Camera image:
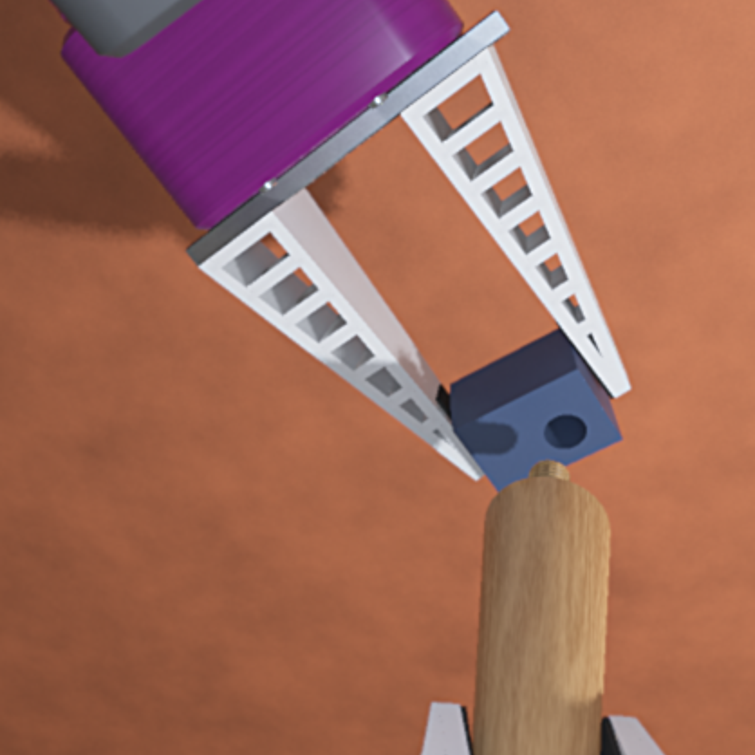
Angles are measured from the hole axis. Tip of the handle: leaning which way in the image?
Right

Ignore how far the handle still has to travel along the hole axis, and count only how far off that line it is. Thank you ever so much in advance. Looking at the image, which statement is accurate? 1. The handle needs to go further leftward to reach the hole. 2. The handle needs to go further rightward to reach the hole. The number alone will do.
2

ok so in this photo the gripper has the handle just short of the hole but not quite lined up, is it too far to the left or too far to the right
too far to the left

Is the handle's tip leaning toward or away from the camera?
It's leaning away from the camera.

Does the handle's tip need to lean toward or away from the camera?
It needs to lean toward the camera.

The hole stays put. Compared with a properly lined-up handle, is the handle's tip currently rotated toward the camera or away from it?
The tip is rotated 6° away from the camera.
